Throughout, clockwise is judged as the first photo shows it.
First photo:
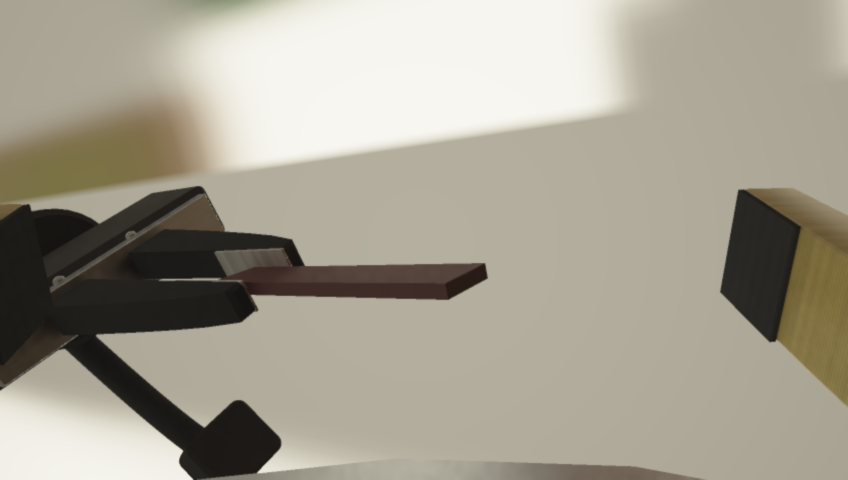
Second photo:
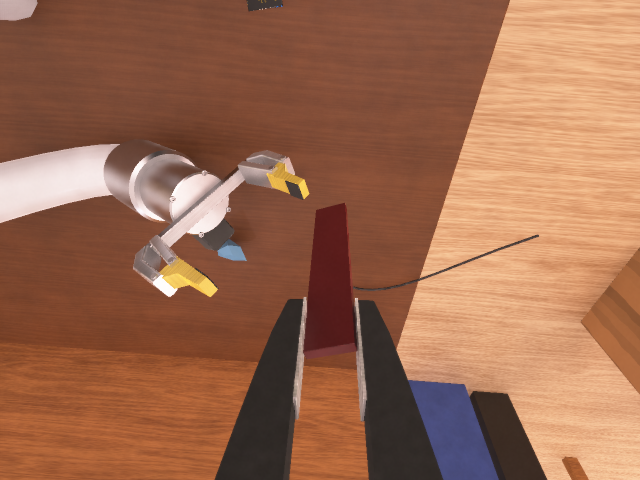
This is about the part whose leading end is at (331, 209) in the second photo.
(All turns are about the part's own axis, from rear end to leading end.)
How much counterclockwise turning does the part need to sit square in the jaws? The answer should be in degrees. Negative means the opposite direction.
16

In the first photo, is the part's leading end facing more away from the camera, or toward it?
Toward

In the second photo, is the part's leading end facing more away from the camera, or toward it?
Away

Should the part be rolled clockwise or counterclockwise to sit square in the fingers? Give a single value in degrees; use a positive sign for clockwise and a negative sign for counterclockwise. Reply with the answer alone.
-16
